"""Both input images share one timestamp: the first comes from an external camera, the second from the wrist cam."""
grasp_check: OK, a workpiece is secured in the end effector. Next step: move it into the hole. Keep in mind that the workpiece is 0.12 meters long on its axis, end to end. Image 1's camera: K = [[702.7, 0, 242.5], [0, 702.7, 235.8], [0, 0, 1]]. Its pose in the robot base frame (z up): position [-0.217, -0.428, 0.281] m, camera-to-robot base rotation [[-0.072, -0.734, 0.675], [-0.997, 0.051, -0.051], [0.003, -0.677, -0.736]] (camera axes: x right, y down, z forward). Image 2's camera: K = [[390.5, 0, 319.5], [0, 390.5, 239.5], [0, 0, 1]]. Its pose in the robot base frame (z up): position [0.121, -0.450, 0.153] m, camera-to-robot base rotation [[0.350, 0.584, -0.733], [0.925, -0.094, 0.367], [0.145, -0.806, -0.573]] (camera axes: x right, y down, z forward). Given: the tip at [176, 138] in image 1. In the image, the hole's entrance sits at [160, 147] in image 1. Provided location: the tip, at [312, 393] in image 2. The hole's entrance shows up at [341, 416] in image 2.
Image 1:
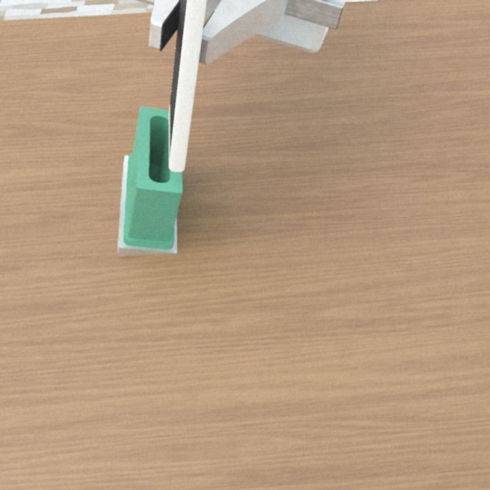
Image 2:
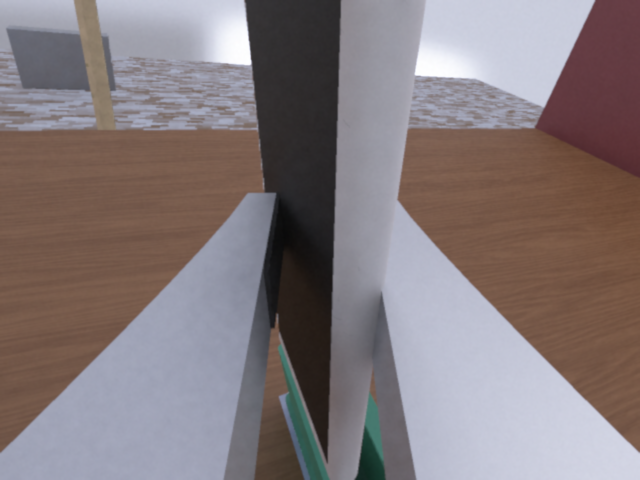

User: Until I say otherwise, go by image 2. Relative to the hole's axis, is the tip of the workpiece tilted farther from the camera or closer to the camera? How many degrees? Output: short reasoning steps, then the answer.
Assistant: Tip at [312, 393]
50 mm back along its center line: [310, 267]
If it were straight, that would be at [293, 271]
The difference has a component of 3.0 px farther from the camera
At about 3.32 px/mm, that's 3.0 / 3.32 = 0.9 mm
Its rear end leans asin(0.9 / 50) = 1° that way, so its tip points closer to the camera
Answer: Closer, 1 deg
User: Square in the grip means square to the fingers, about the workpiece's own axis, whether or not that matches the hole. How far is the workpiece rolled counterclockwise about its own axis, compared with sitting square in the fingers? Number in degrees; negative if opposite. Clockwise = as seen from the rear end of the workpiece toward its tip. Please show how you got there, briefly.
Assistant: Across its tip, its midline runs from [300, 398] to [324, 389]
Square in the fingers, that would run from [299, 393] to [325, 393]
So it's rolled about 21° counterclockwise
Answer: 21
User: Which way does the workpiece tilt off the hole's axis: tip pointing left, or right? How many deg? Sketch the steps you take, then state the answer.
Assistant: Tip at [312, 393]
50 mm back along its center line: [310, 267]
If it were straight, that would be at [293, 271]
The difference has a component of 17.3 px right
At about 4.77 px/mm, that's 17.3 / 4.77 = 3.6 mm
Its rear end leans asin(3.6 / 50) = 4° that way, so its tip points left
Answer: Left, 4 deg
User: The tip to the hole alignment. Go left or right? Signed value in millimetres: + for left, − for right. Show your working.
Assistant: Tip at [312, 393], hole at [341, 416]
Gap along the axis ≈ 10.8 mm
Pushed straight in, it lands at [315, 411]
Its miss has a component of 25.1 px left
Scale that way ≈ 3.27 px/mm
Offset = 25.1 / 3.27 = 7.7 mm
Answer: -7.7
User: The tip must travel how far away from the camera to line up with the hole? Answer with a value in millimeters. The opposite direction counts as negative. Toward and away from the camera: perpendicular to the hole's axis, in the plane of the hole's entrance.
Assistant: -2.6
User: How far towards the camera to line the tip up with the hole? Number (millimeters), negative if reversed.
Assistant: 2.6
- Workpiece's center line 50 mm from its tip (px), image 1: [186, 53]
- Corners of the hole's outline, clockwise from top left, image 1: [150, 114], [170, 117], [170, 183], [148, 180]
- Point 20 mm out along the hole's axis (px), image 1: [165, 117]
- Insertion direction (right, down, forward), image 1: [-0.23, 0.67, 0.71]
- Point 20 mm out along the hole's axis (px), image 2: [339, 381]
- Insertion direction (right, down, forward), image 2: [0.07, 0.76, 0.64]
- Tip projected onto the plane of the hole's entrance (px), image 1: [173, 154]
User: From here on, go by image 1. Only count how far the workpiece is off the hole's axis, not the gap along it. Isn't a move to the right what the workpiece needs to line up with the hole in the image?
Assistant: No
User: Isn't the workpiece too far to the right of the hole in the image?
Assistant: Yes
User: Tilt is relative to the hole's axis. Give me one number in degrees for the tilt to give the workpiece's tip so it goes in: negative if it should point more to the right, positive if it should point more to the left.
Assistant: +4°
